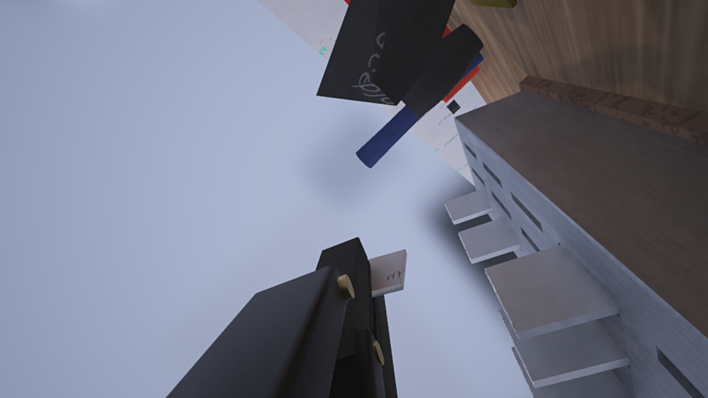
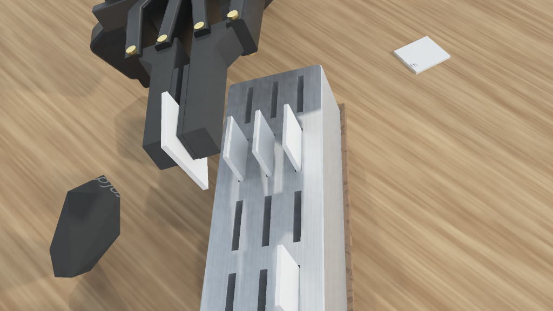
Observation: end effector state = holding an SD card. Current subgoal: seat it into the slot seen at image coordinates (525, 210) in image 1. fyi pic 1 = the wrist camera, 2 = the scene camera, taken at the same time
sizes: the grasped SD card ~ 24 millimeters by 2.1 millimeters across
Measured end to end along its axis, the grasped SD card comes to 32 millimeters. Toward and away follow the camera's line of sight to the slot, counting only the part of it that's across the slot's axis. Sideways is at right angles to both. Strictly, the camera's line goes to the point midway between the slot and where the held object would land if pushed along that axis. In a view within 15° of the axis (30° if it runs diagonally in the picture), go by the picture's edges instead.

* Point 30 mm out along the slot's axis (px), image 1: (432, 241)
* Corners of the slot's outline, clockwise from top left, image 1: (510, 190), (540, 223), (543, 233), (512, 199)
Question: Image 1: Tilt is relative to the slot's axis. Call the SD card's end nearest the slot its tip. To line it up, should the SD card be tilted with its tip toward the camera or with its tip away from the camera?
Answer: Tilt it 5° with its tip away from the camera.
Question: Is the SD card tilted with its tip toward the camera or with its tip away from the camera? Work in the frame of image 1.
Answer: It's tilted 5° with its tip toward the camera.
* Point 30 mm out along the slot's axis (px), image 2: (207, 188)
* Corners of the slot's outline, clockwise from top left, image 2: (236, 201), (242, 200), (238, 250), (231, 251)
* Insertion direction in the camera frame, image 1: [0.92, -0.34, -0.18]
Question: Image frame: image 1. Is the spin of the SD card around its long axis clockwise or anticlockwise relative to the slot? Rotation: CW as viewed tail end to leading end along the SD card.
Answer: Anticlockwise
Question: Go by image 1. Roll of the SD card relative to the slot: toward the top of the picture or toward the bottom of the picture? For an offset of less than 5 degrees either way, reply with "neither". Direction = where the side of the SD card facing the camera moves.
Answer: Up
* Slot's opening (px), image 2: (237, 224)
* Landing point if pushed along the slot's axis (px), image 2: (245, 216)
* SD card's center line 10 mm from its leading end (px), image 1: (375, 275)
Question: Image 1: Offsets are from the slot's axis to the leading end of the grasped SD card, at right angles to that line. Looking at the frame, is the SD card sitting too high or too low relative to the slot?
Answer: Too low
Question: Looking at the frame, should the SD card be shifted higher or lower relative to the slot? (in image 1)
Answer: Higher
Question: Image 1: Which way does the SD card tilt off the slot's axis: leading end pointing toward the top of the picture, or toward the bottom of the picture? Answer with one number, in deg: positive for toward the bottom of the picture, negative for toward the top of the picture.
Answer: 3
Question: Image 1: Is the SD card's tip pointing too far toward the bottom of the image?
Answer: Yes
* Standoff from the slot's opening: 41.1 mm
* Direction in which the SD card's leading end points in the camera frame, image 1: [0.91, -0.30, -0.27]
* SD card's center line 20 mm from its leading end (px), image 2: (180, 136)
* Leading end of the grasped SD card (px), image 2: (205, 163)
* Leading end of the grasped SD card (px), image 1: (404, 267)
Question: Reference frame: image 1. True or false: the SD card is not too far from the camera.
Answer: True
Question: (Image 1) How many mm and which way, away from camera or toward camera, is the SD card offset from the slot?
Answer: 1.5 mm toward the camera.
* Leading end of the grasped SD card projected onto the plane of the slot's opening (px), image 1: (532, 225)
